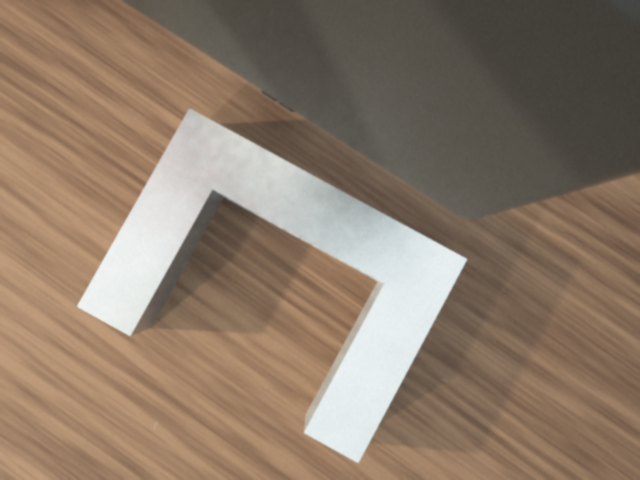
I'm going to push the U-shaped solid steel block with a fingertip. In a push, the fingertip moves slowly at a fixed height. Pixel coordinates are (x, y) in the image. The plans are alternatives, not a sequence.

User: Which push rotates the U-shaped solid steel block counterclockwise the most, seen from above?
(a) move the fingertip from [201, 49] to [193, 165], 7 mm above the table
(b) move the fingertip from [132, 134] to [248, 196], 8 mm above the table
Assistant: (a)

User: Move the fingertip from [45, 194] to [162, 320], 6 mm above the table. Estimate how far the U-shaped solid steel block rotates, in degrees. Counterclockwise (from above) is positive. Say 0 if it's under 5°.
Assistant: 22

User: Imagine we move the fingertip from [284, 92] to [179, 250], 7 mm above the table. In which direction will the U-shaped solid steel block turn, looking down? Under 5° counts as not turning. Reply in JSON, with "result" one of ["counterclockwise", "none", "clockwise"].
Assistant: {"result": "counterclockwise"}

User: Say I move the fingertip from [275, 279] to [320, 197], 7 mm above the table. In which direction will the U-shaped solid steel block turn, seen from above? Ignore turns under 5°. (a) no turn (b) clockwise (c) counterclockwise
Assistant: a

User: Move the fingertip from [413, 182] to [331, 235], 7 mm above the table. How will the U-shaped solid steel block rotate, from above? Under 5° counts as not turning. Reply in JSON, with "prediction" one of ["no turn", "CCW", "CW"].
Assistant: {"prediction": "no turn"}

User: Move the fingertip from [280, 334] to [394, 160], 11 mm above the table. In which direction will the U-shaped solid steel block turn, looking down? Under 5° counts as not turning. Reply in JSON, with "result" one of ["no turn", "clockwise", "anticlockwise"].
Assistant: {"result": "anticlockwise"}

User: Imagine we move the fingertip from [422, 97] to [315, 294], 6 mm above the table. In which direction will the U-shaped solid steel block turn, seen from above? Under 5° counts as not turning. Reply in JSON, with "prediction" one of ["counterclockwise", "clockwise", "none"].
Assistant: {"prediction": "clockwise"}

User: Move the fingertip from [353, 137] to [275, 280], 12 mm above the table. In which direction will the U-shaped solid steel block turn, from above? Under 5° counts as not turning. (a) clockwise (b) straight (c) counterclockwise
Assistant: b

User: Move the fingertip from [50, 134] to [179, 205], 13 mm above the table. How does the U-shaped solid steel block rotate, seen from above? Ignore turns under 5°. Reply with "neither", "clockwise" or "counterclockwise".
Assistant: neither
